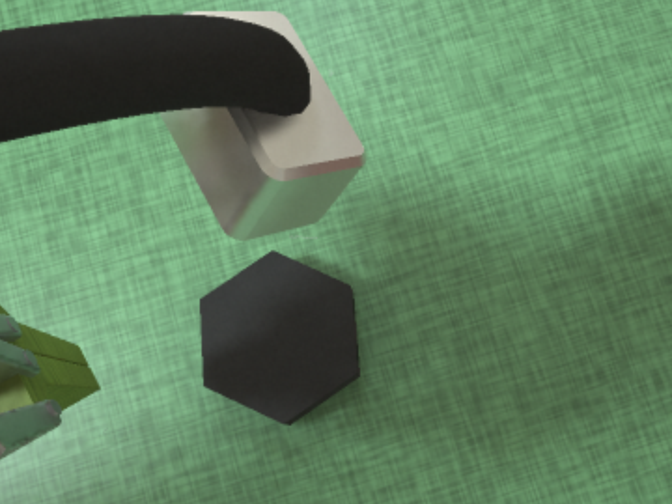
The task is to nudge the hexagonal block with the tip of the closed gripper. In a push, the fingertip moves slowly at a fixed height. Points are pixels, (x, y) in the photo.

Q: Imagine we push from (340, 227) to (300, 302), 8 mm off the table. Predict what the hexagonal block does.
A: It slides along with almost no turn.
